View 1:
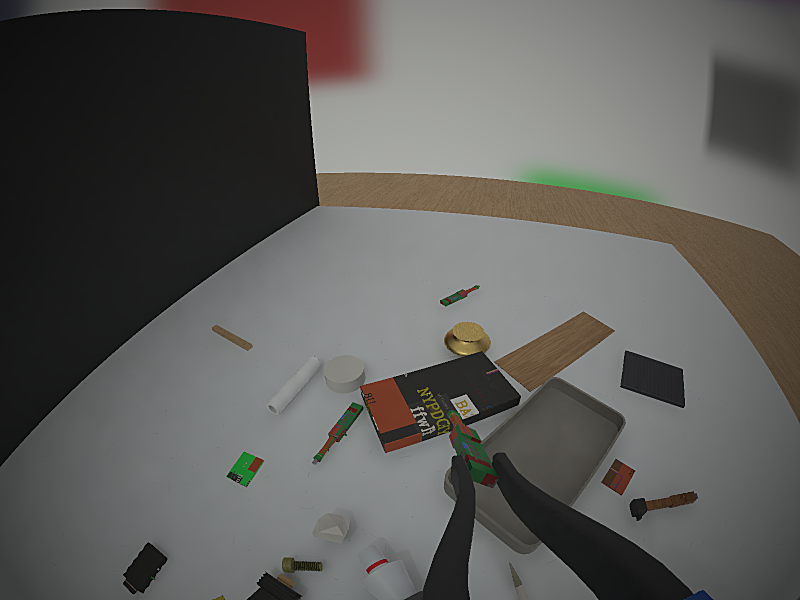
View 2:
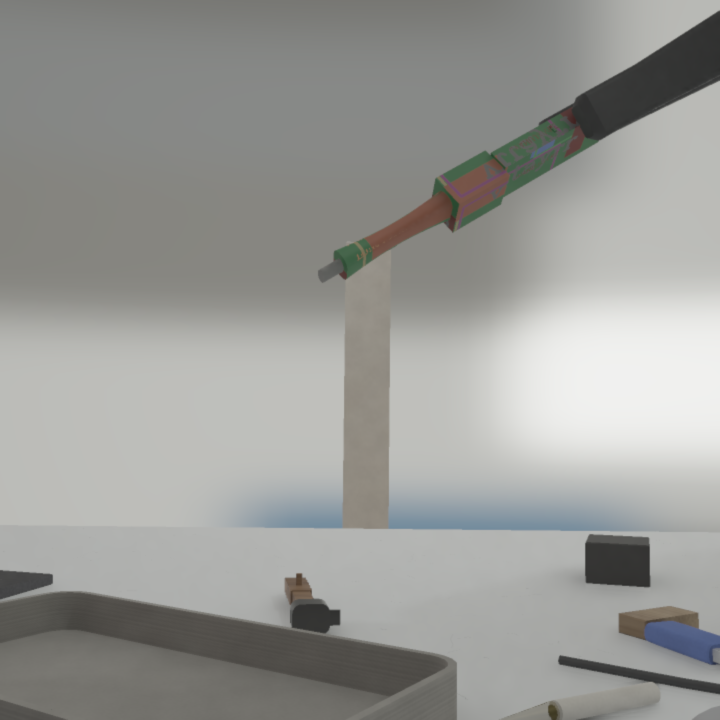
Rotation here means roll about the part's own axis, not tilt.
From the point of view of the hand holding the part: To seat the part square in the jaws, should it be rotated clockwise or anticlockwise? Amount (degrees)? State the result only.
26.8° anticlockwise
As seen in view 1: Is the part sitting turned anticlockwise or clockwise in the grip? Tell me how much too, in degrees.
26.8° clockwise
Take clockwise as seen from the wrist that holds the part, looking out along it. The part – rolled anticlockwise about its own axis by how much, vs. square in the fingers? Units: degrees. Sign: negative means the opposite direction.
-26.8
